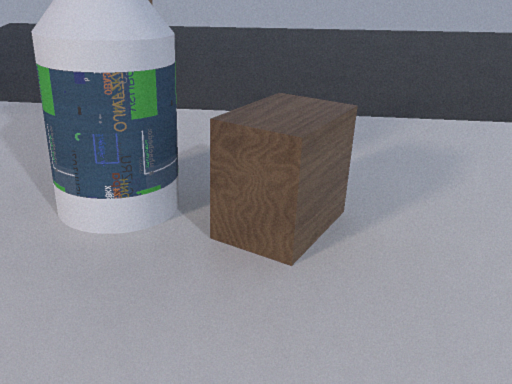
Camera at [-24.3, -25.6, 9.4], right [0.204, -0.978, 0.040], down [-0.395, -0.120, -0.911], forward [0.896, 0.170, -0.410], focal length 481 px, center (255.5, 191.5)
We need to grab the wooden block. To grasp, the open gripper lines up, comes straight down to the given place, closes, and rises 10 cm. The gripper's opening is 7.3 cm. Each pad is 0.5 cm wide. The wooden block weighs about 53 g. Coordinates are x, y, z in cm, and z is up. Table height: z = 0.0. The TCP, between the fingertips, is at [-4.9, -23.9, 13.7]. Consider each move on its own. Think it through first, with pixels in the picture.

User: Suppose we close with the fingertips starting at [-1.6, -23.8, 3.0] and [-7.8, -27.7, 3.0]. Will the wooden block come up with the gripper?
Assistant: Open fingertips: [310, 123] and [402, 179]
Their height above the table: 3.0 cm
Way in: clear.
The fingers overlap it by 1.8 cm from their tips.
They meet a corner or a slope.
That's too steep for friction to hold.
Answer: No.

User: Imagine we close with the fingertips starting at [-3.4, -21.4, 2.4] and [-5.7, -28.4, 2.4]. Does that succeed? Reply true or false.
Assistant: Open fingertips: [253, 141] and [412, 176]
Their height above the table: 2.4 cm
Way in: clear.
The fingers overlap it by 2.4 cm from their tips.
Width at the pads: 3.6 cm
Once gripped, the pads press on it head-on.
Weight: about 53 g
Center of mass: [285, 170], 2.6 cm horizontally from the middle of where it's gripped
The pads can hold that.
Answer: true

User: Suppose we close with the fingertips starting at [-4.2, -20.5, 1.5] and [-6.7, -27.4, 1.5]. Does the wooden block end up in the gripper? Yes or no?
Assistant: Open fingertips: [229, 162] and [384, 203]
Their height above the table: 1.5 cm
Way in: clear.
The fingers overlap it by 3.3 cm from their tips.
Width at the pads: 3.5 cm
Once gripped, the pads press on it head-on.
Weight: about 53 g
Center of mass: [285, 170], 1.4 cm horizontally from the middle of where it's gripped
The pads can hold that.
Answer: Yes
